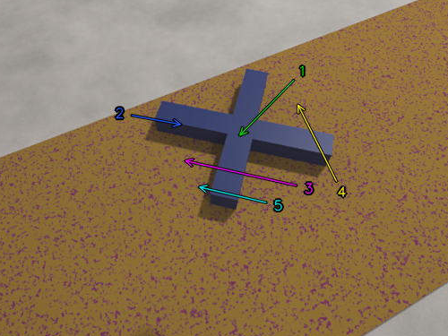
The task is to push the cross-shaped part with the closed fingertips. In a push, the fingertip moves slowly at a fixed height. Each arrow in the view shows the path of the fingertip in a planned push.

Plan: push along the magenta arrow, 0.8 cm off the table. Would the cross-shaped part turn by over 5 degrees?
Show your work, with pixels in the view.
The push goes from [296, 185] to [185, 160].
In the view, it goes mostly left.
The center of mass is at [241, 132].
The push's line passes below the center of mass.
Pushing left, below the center of mass, turns it clockwise.
Answer: Yes
